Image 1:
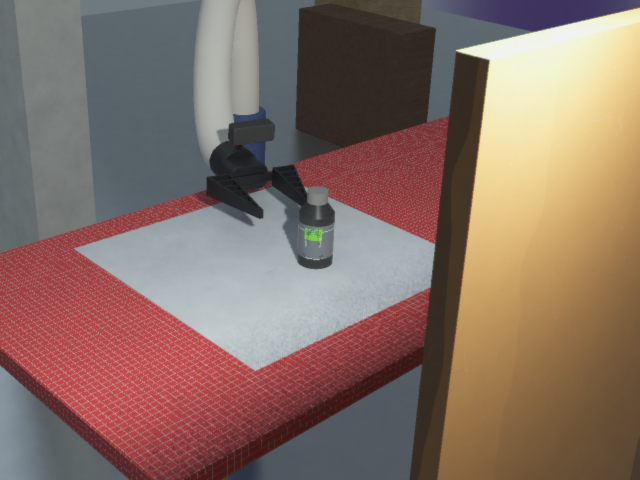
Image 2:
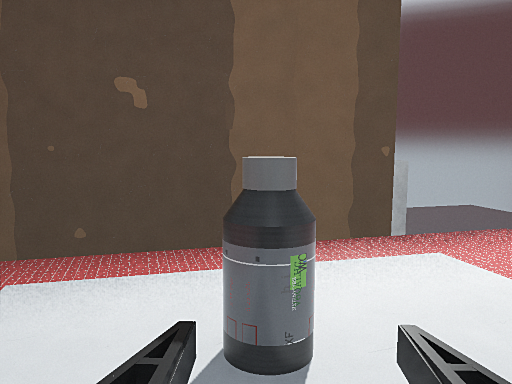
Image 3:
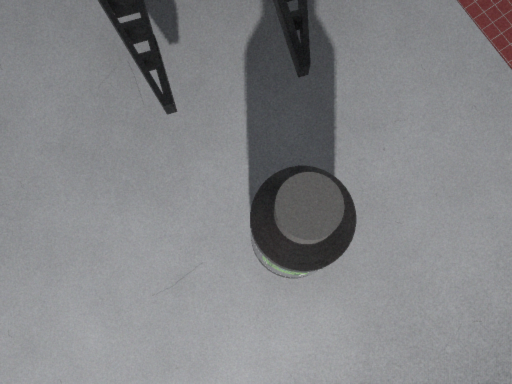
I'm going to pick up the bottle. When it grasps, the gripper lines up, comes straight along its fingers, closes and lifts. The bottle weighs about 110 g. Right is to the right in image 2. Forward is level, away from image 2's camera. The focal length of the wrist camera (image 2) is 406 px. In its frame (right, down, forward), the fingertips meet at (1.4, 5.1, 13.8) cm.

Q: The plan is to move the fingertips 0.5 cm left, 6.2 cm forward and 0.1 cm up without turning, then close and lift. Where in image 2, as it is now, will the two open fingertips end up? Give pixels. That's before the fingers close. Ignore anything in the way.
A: (204, 277) and (343, 279)

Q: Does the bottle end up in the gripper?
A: No

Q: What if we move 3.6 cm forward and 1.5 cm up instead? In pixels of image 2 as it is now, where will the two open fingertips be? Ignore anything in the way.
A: (208, 264) and (368, 267)

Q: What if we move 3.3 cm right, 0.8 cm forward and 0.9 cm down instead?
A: (289, 354) and (479, 357)

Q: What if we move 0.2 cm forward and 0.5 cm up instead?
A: (197, 322) and (395, 326)

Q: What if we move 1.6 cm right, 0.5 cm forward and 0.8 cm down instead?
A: (243, 354) and (436, 357)

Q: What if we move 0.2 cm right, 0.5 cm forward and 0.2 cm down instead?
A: (203, 337) and (397, 341)

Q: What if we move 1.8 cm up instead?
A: (195, 288) and (399, 291)
